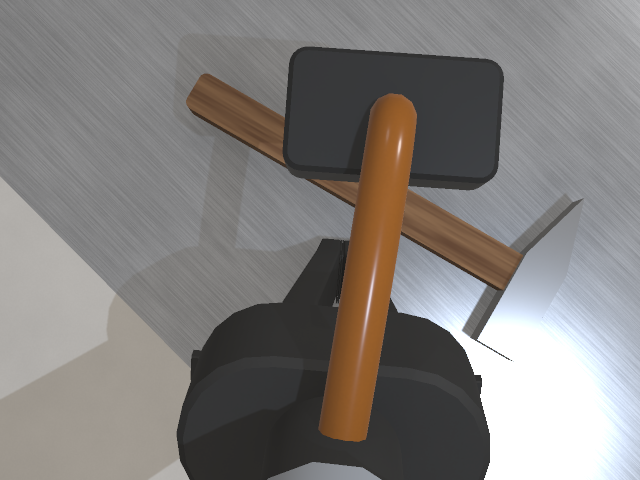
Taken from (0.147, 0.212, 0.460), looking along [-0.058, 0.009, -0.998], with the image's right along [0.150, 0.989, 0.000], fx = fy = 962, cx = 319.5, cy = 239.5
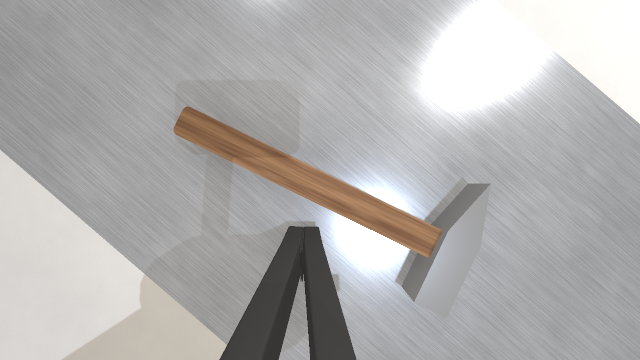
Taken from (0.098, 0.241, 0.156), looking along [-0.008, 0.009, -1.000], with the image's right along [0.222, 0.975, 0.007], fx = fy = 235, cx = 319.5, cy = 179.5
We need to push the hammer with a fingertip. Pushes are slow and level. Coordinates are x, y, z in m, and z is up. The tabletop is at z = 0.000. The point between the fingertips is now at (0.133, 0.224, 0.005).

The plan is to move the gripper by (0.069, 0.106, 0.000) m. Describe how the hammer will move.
It slides, and turns counterclockwise by about 70° (seen from above).
